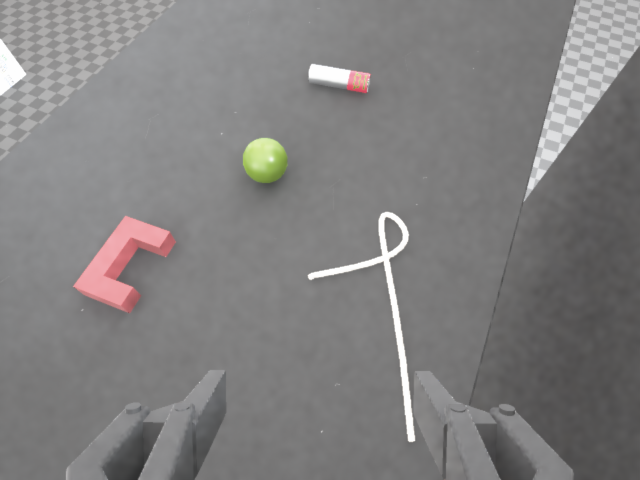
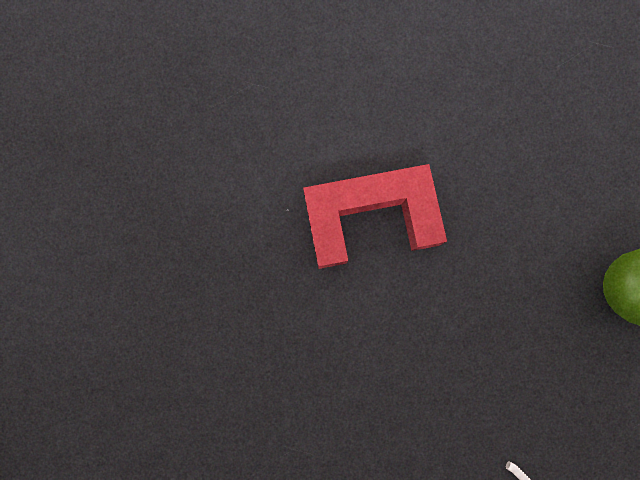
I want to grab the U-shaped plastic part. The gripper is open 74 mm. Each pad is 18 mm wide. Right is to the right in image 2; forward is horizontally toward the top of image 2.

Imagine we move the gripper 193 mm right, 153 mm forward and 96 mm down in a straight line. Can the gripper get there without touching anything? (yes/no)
yes
